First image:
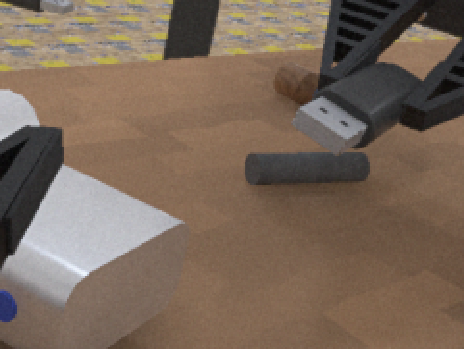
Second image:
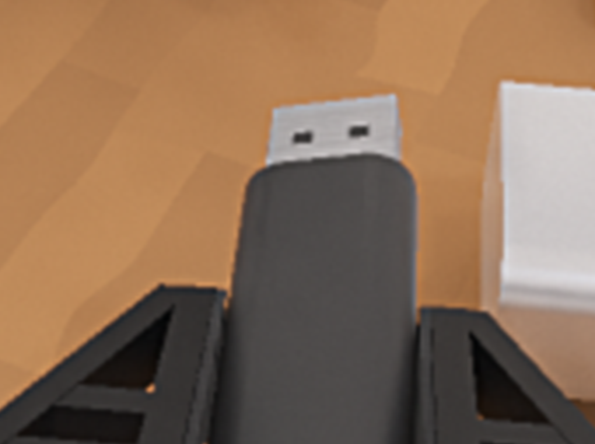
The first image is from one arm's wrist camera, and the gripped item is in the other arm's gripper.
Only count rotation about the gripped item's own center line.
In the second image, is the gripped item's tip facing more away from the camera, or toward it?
away
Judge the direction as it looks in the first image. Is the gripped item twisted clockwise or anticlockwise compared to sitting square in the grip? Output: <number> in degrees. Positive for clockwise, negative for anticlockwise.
13
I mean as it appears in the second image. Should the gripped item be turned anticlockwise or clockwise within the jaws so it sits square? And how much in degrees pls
clockwise, 13 degrees
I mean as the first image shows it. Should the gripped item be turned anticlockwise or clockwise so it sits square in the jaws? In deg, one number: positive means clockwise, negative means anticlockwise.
-13
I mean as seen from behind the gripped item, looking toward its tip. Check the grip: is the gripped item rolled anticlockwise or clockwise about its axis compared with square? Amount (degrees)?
anticlockwise, 13 degrees
